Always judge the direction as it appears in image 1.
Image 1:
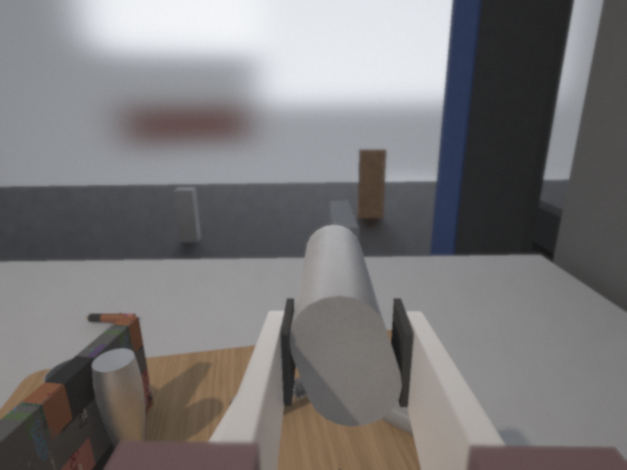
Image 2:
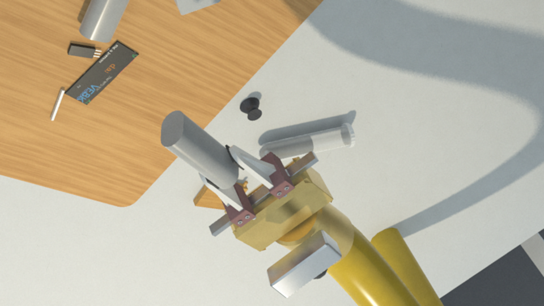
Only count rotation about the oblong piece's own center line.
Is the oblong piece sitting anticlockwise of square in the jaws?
Yes

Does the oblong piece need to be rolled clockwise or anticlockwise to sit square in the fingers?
Clockwise
